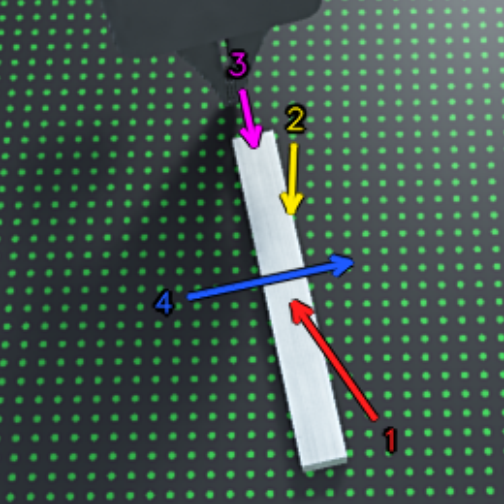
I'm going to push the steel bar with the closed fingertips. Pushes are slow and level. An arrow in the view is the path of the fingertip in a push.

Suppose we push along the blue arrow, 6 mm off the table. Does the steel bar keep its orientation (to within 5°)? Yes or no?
No

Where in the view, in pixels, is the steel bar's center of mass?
[287, 294]

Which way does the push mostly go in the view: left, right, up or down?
right

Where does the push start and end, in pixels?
From [189, 296] to [349, 262]
